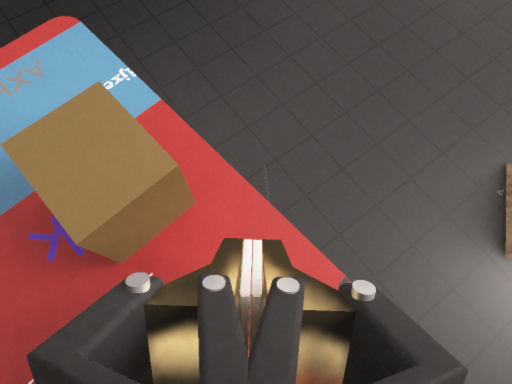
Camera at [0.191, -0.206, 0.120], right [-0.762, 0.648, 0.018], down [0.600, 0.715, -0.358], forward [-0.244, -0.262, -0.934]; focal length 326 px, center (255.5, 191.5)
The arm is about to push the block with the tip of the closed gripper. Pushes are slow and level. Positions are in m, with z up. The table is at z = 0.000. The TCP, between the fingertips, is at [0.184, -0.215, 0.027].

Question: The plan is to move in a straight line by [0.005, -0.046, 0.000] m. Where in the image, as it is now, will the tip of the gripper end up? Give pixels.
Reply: [143, 167]

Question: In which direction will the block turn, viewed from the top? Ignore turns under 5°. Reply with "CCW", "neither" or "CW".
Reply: CCW
